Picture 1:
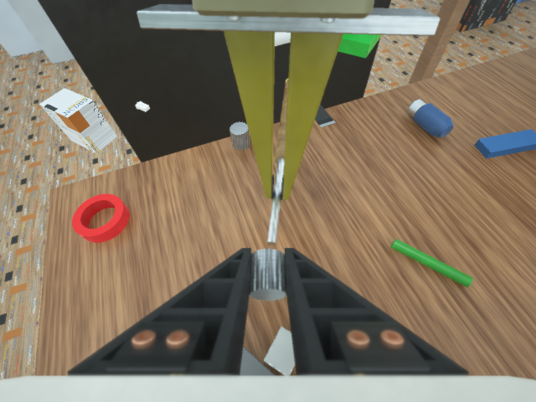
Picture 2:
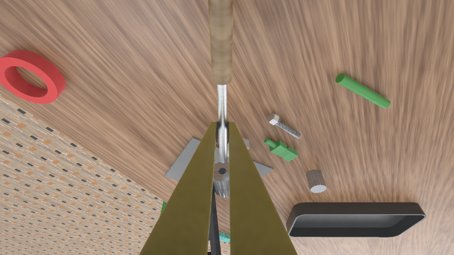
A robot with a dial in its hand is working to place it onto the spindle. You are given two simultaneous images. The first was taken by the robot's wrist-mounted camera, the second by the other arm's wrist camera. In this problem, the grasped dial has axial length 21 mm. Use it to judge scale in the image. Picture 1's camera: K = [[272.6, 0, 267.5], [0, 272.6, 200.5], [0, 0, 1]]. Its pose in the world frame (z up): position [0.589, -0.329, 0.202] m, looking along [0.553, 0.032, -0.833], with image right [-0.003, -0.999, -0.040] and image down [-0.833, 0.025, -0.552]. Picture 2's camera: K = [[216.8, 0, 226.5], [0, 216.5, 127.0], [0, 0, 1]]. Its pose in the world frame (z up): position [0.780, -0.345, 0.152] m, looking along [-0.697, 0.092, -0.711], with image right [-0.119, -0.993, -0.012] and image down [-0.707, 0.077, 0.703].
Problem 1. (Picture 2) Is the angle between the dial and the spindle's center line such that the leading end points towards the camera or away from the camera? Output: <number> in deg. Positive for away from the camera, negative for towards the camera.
2.1
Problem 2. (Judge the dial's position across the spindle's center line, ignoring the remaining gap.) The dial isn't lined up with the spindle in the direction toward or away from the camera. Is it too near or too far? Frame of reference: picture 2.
Too near
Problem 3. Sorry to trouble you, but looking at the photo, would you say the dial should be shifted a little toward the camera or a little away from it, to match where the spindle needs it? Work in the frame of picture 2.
away
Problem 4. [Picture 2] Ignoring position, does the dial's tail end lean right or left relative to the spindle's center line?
Right
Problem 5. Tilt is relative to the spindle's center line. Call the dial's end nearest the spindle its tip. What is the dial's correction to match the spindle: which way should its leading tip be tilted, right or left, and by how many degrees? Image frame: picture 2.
Right, 6.7 degrees
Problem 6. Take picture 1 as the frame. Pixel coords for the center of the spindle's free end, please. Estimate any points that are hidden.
(271, 243)
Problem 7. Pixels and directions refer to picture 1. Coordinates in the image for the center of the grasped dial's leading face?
(267, 256)
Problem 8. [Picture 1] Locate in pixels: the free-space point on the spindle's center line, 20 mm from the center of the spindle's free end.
(267, 277)
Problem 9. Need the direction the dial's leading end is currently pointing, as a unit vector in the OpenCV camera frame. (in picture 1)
[0.00, -0.80, 0.60]
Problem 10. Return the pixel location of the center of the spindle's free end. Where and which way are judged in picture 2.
(223, 160)
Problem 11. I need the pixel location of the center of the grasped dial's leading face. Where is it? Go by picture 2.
(222, 171)
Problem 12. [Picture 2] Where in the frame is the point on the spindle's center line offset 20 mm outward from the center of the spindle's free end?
(223, 176)
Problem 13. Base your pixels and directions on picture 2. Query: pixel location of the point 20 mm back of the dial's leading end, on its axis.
(225, 186)
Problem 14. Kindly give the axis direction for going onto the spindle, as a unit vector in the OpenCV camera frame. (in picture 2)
[0.00, -0.73, -0.68]
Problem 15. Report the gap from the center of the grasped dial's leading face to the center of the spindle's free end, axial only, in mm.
9 mm
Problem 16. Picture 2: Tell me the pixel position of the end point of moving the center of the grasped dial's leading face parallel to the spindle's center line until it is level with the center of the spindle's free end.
(222, 163)
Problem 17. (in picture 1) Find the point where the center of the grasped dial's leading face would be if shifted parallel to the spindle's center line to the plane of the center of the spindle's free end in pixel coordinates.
(269, 241)
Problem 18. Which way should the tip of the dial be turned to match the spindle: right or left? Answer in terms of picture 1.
Right
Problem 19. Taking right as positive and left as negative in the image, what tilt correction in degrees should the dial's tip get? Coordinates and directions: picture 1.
6.6°
